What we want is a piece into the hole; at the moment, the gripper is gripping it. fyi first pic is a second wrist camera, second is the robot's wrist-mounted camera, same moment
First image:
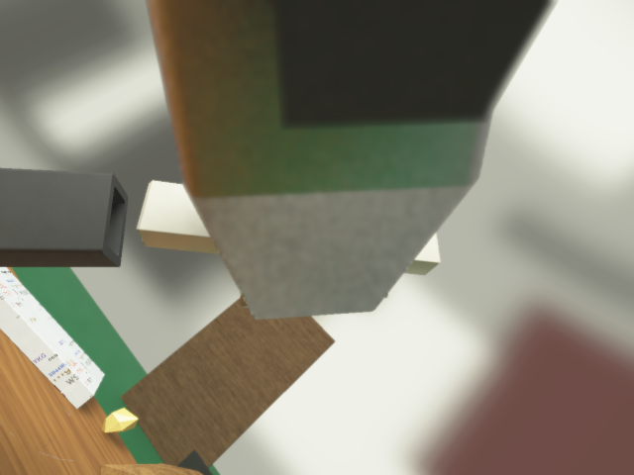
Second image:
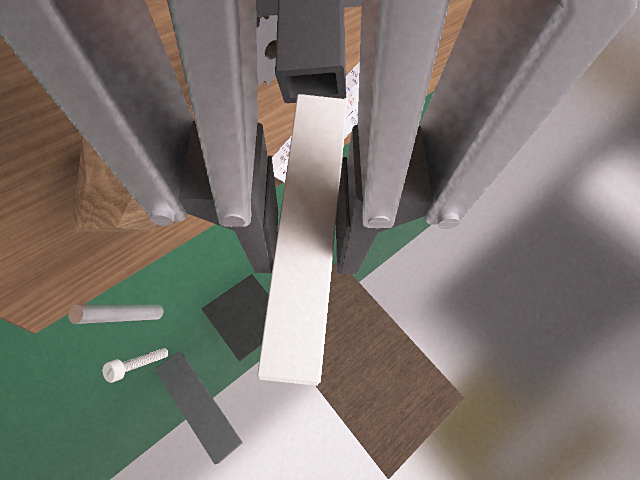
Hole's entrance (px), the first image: (116, 221)
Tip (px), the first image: (145, 213)
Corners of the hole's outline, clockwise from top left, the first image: (114, 185), (125, 201), (118, 256), (106, 245)
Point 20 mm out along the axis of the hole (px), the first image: (192, 223)
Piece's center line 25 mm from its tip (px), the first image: (234, 223)
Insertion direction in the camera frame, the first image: [-0.98, -0.02, -0.20]
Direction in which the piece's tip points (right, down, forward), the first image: [-0.98, -0.11, -0.17]
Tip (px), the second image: (322, 104)
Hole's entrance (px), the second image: (312, 85)
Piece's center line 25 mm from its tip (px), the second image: (314, 171)
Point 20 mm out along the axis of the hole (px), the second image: (311, 137)
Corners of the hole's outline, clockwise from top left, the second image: (284, 76), (335, 72), (338, 94), (290, 98)
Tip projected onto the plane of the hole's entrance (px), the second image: (322, 87)
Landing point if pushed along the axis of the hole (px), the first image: (119, 212)
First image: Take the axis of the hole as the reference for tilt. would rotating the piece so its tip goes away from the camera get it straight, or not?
no
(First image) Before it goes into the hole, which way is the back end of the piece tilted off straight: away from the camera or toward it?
The back end is tilted 2.3° toward the camera.
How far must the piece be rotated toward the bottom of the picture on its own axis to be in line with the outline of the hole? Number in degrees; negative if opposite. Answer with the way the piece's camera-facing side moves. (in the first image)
9.0
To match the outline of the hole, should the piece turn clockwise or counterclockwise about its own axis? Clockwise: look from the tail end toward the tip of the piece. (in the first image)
Counterclockwise
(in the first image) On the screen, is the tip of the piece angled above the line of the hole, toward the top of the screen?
Yes
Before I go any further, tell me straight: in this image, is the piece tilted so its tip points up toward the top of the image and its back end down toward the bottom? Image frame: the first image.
Yes
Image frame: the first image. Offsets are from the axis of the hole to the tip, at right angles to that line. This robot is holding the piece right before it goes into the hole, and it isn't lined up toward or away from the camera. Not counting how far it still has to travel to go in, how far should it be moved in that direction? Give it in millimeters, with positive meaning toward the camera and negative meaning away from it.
+2.3 mm
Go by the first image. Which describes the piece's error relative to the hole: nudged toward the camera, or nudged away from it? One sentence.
It's nudged away from the camera.
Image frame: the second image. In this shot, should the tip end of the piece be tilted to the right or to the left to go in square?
It should be tilted to the left.
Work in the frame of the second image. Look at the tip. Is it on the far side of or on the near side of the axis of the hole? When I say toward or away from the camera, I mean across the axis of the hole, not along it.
Far side
